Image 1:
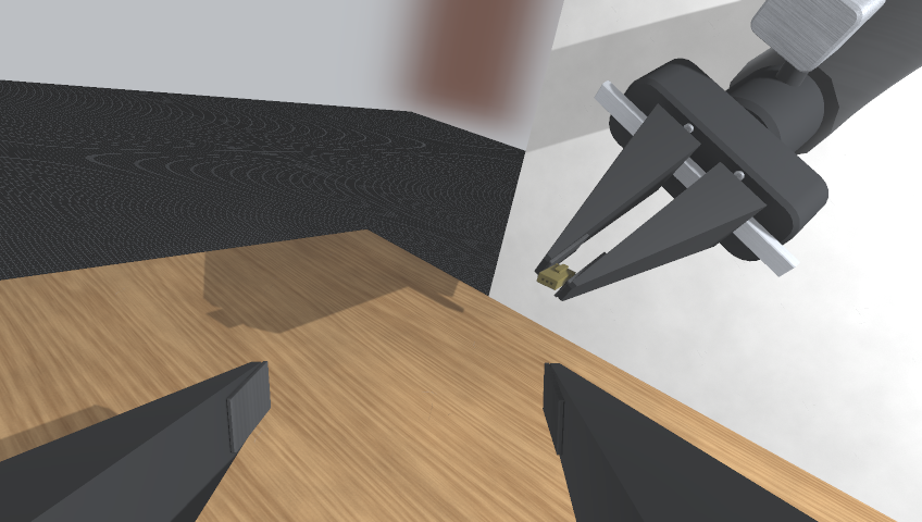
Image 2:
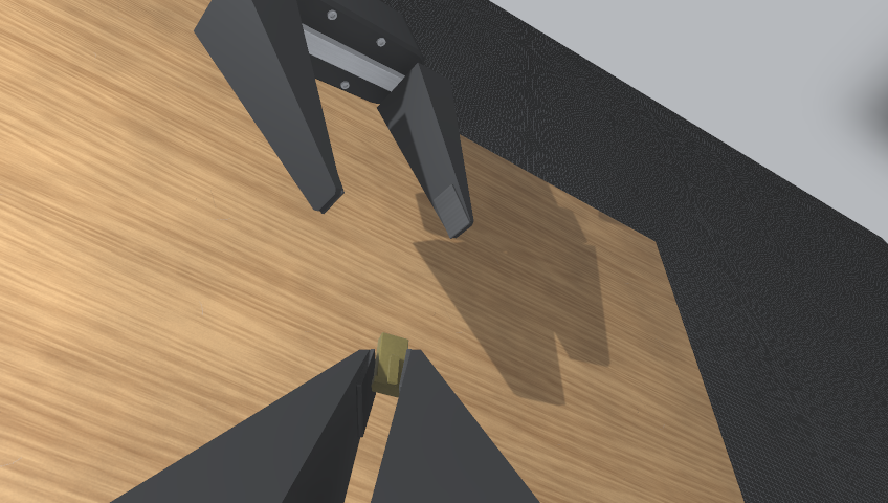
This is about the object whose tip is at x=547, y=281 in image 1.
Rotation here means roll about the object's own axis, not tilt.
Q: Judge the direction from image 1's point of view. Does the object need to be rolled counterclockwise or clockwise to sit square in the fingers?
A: Clockwise

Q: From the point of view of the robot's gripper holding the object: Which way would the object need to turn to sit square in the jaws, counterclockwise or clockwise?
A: Counterclockwise

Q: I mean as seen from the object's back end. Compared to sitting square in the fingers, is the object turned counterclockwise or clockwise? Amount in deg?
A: Clockwise, 24°
